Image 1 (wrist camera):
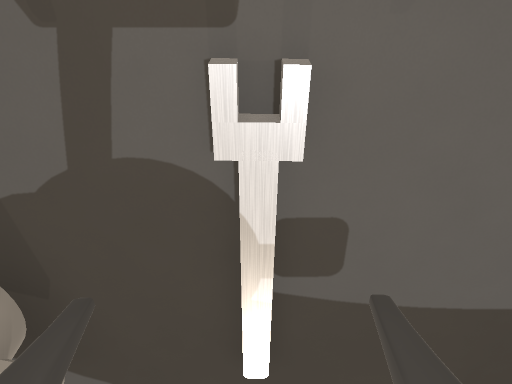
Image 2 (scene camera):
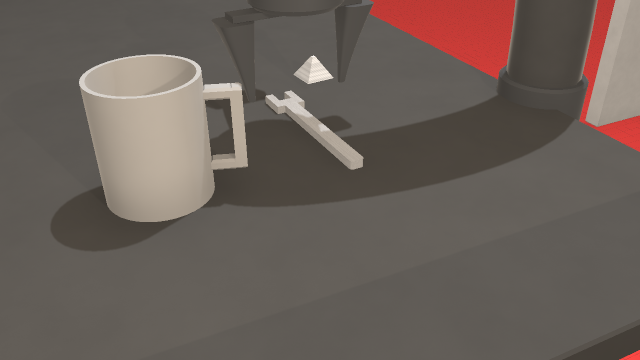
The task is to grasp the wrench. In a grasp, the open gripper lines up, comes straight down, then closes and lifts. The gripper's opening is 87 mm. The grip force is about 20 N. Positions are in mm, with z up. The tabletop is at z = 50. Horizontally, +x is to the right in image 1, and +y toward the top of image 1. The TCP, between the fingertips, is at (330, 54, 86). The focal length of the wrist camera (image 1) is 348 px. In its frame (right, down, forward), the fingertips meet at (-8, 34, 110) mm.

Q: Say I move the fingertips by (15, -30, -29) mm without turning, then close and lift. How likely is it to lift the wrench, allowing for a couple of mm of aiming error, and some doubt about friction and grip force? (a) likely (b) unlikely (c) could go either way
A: c
